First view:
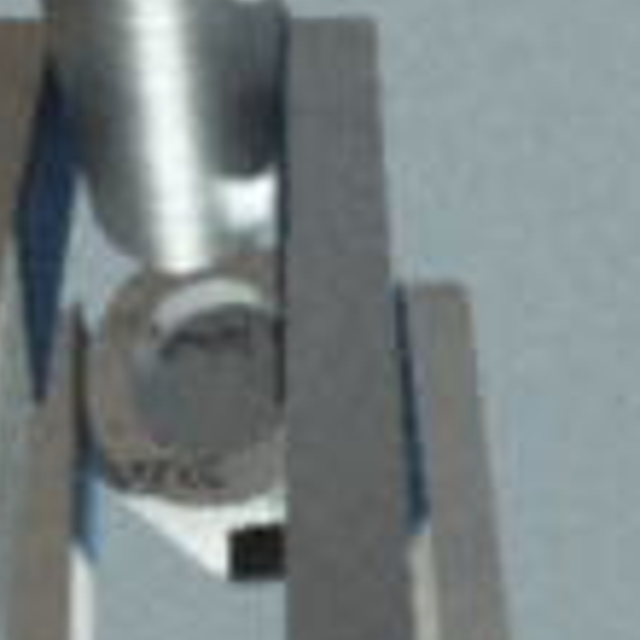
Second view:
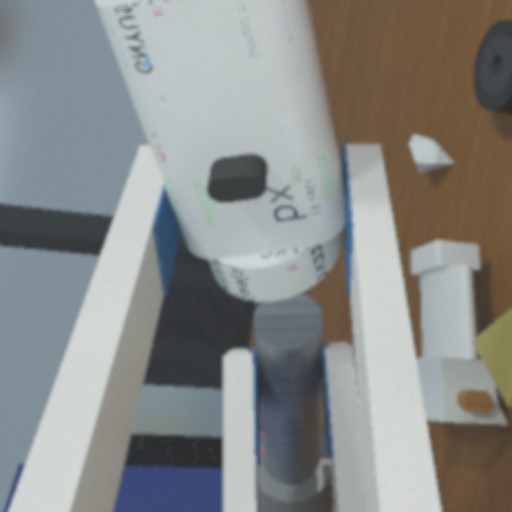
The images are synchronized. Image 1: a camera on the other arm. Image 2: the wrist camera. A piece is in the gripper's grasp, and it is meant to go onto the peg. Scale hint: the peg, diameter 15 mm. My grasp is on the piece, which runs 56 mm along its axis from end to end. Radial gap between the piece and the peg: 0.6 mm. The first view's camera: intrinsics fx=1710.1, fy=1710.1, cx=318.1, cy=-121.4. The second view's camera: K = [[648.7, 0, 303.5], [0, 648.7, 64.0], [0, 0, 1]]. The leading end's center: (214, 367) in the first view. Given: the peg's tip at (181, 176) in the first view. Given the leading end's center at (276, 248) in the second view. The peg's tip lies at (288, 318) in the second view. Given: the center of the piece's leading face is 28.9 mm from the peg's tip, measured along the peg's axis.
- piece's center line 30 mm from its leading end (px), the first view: (270, 440)
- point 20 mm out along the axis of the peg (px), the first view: (190, 260)
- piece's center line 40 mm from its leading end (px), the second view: (225, 66)
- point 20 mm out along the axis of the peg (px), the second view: (286, 253)
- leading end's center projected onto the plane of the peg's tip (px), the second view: (280, 347)
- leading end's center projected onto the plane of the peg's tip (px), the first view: (205, 264)
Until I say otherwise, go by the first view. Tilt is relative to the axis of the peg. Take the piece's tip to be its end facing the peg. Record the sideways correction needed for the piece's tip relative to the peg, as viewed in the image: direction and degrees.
Right, 10°
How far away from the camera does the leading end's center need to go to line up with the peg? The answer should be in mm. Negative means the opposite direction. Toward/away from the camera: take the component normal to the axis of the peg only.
7.2
